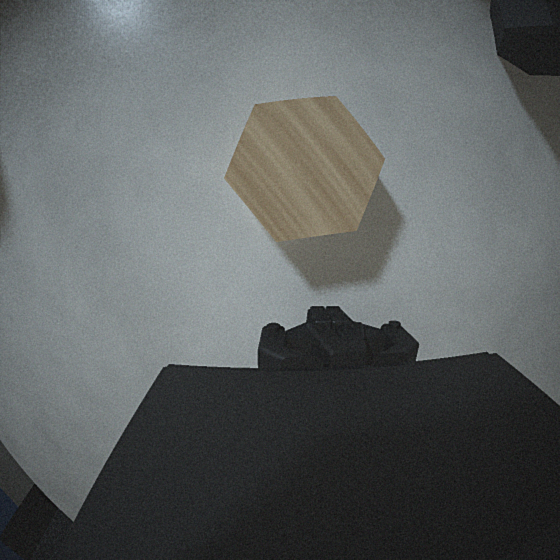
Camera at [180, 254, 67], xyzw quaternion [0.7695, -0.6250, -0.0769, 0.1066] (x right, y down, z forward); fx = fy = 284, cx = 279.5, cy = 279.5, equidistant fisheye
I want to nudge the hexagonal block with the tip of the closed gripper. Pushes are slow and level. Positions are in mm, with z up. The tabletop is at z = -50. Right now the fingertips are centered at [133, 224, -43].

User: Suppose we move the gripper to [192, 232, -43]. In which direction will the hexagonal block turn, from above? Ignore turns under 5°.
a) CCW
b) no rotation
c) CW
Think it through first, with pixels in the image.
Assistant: The push goes from [323, 332] to [339, 188].
In the image, it goes mostly up.
The center of mass is at [304, 168].
The push's line passes right of the center of mass.
Pushing up, right of the center of mass, turns it counterclockwise.
Answer: a

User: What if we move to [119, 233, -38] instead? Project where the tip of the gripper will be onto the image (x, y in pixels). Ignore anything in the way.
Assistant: [295, 360]

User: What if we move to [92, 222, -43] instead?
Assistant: [303, 404]

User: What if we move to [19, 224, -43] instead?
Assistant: [272, 484]
